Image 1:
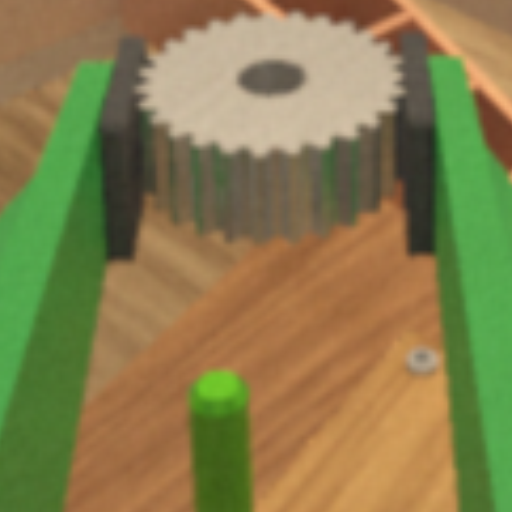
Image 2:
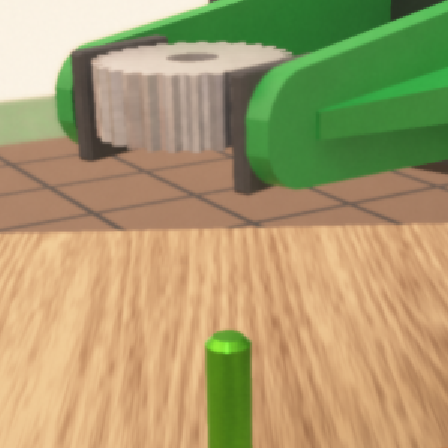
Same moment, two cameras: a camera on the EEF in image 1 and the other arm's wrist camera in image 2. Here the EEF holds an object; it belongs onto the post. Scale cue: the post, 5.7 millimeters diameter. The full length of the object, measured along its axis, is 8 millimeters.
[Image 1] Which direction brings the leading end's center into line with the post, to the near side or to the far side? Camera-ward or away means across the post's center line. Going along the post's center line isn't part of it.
Far side
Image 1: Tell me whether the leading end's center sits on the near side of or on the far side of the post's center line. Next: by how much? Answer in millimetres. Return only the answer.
Near side, 2.1 mm
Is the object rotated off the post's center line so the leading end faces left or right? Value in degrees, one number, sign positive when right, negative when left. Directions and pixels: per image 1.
-1
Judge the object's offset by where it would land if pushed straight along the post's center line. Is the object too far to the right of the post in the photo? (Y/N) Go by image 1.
Y
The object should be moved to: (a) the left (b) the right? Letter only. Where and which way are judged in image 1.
a
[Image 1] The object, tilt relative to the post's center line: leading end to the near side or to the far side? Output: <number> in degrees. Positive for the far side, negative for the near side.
0
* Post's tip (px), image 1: (218, 384)
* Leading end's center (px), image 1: (274, 163)
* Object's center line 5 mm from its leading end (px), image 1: (272, 111)
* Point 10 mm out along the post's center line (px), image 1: (213, 290)
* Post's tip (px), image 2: (228, 335)
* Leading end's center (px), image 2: (195, 129)
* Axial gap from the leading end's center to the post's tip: 23.8 mm
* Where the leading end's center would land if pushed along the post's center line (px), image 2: (201, 319)
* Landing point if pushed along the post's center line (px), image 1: (282, 396)
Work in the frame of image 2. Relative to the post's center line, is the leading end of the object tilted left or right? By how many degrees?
Right, 1 degree
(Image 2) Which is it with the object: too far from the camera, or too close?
Too far from the camera, 5.2 mm.
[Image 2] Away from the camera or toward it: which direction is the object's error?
Away from the camera.
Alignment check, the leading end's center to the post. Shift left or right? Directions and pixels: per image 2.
Right
